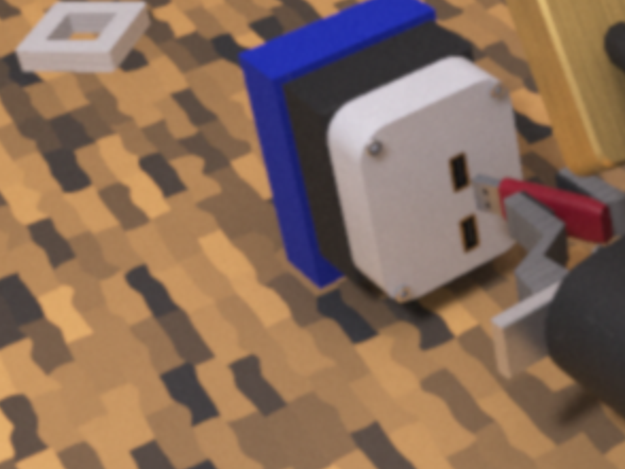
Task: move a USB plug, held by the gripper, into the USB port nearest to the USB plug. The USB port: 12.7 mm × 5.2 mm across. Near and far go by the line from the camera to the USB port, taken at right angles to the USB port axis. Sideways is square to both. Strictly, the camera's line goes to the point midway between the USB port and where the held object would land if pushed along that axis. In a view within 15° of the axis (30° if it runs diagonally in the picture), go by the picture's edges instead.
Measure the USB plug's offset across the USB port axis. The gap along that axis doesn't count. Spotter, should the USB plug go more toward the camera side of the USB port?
Yes

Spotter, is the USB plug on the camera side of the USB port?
No

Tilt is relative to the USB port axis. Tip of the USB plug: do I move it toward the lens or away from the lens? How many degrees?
Away from the lens, 10°

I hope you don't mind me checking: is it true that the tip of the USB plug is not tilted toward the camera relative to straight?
No

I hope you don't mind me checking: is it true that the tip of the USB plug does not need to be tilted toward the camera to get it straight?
Yes

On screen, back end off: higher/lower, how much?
Higher, 18°

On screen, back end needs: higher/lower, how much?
Lower, 18°

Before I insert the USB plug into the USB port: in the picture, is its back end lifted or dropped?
Lifted

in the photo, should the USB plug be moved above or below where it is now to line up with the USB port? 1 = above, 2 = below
1
